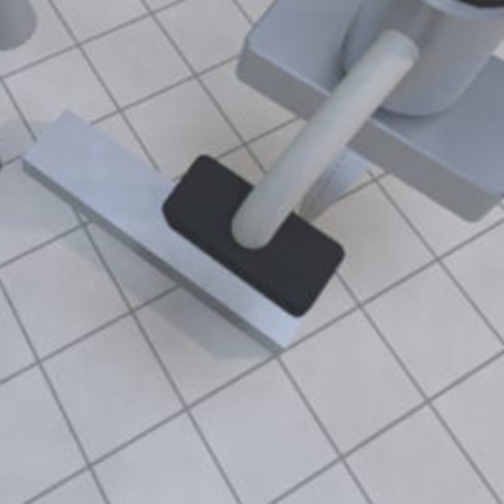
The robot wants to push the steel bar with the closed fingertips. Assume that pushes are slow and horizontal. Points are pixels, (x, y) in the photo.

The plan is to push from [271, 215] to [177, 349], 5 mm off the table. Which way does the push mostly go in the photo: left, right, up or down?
down

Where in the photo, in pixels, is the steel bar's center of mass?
[165, 225]

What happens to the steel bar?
It slides, and turns clockwise by about 40° (seen from above).
